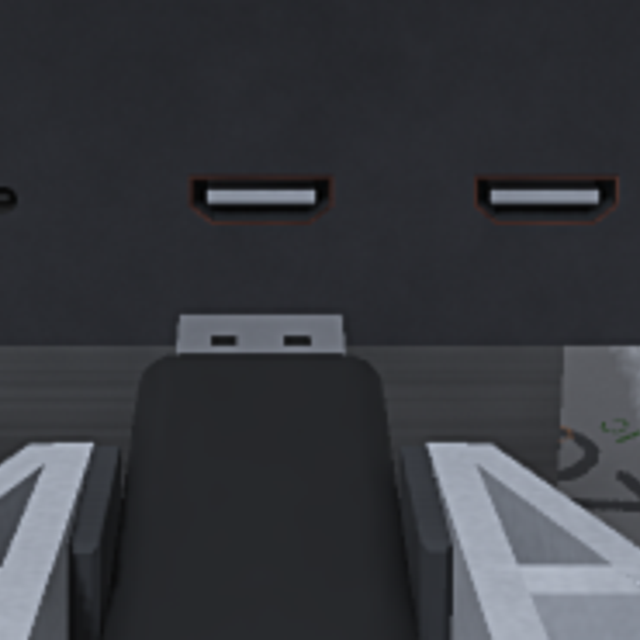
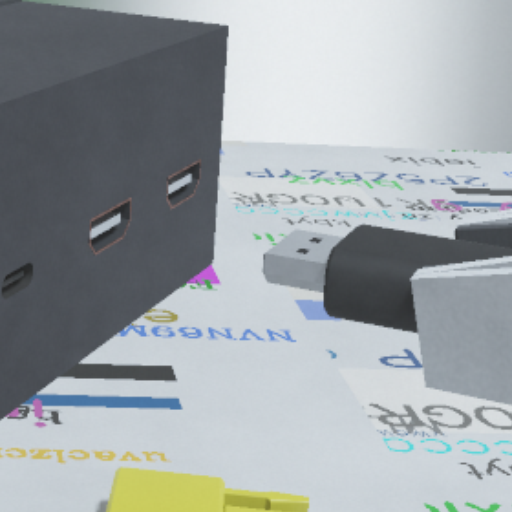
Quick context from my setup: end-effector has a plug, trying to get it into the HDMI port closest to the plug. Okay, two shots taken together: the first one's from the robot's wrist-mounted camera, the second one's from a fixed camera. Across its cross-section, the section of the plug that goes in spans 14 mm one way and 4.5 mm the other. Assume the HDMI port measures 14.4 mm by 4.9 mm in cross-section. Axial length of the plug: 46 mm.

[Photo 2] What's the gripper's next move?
It's lined up and straight, so guide it straight in.
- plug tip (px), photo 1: [260, 335]
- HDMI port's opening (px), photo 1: [260, 200]
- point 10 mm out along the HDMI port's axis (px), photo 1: [260, 249]
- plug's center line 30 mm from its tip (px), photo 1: [260, 594]
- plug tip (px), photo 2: [277, 256]
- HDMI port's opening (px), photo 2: [110, 227]
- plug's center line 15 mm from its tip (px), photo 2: [387, 276]
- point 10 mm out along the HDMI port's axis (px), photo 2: [176, 238]
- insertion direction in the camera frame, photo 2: [-0.91, -0.08, 0.40]
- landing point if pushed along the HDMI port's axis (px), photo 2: [110, 227]
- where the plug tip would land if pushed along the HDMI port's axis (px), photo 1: [260, 200]
